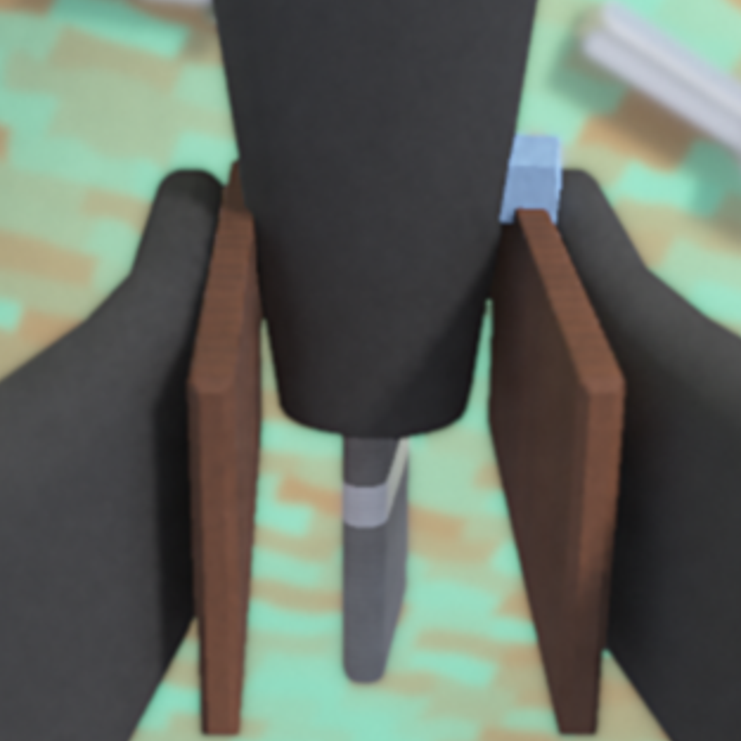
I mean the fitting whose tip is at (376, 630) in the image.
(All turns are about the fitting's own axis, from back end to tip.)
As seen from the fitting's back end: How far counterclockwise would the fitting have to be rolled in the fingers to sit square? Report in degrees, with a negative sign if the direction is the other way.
11

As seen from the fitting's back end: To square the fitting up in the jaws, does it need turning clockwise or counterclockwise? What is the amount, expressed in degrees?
11° counterclockwise

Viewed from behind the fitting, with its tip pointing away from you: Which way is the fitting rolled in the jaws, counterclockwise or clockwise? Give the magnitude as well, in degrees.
11° clockwise

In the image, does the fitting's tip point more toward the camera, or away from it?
Away

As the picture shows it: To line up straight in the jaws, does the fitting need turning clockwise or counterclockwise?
Counterclockwise
